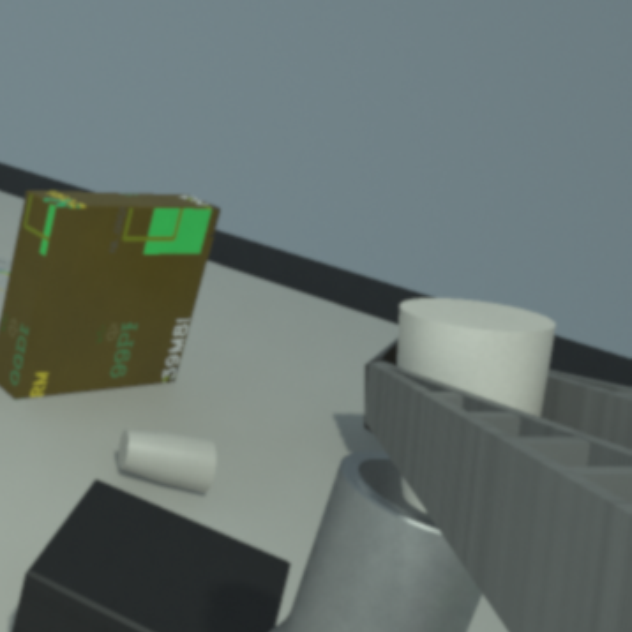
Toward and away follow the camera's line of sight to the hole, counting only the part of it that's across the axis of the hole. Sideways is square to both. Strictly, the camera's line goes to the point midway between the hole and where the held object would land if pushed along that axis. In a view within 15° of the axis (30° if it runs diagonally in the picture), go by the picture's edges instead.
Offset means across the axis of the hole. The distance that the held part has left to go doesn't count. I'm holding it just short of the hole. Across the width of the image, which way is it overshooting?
To the right.
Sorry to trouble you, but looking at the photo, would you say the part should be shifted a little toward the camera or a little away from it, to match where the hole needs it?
away
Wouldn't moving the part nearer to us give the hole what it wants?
No
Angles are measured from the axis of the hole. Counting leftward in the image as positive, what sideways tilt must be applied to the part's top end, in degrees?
-11°
